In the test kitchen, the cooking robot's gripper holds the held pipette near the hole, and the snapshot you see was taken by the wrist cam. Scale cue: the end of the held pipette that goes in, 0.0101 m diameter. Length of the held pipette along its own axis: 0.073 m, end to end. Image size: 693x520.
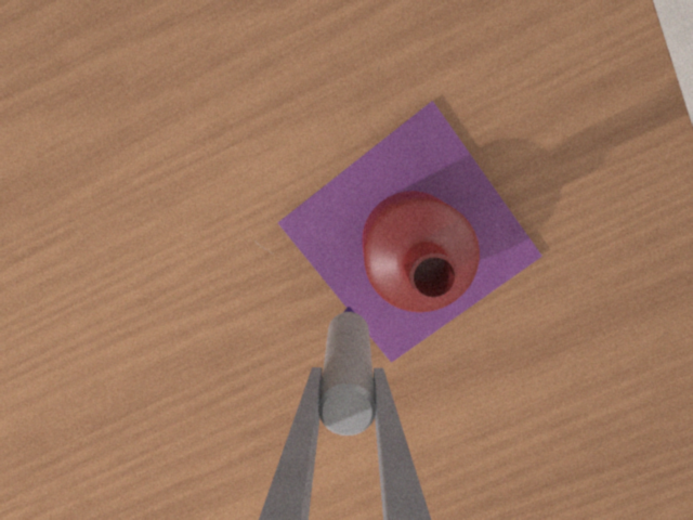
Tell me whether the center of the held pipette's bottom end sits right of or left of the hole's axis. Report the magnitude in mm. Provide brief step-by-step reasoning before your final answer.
Leading end at (348, 309), hole at (434, 277)
Gap along the axis ≈ 2.5 mm
Pushed straight in, it lands at (348, 306)
Its miss has a component of 90.0 px left
Scale that way ≈ 2.68 px/mm
Offset = 90.0 / 2.68 = 33.6 mm
Answer: left, 33.6 mm

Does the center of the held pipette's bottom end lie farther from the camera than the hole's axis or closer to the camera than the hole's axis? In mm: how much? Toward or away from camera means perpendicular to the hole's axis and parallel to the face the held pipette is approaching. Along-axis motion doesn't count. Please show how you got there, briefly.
Leading end at (348, 309), hole at (434, 277)
Gap along the axis ≈ 2.5 mm
Pushed straight in, it lands at (348, 306)
Its miss has a component of 6.8 px farther from the camera
Scale that way ≈ 2.56 px/mm
Offset = 6.8 / 2.56 = 2.7 mm
Answer: farther, 2.7 mm

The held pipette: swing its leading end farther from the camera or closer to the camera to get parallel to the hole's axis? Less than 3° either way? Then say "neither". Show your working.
If it were straight, the held pipette would be seen about 19° from end-on
It's seen about 19° from end-on
Its rear end leans 19 - 19 = 0°
Answer: neither

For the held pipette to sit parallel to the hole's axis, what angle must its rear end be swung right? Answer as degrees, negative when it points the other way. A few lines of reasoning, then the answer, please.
Leading end at (348, 309)
50 mm back along its center line: (347, 368)
If it were straight, that would be at (347, 368)
The difference has a component of 0.0 px left
At about 3.63 px/mm, that's 0.0 / 3.63 = 0.0 mm
Its rear end leans asin(0.0 / 50) = 0° that way
Answer: 0
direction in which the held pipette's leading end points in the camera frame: [0.01, -0.23, 0.97]
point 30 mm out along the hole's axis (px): (449, 302)
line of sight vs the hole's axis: 18°
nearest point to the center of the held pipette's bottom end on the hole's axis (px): (435, 279)
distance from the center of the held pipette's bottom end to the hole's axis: 33.7 mm
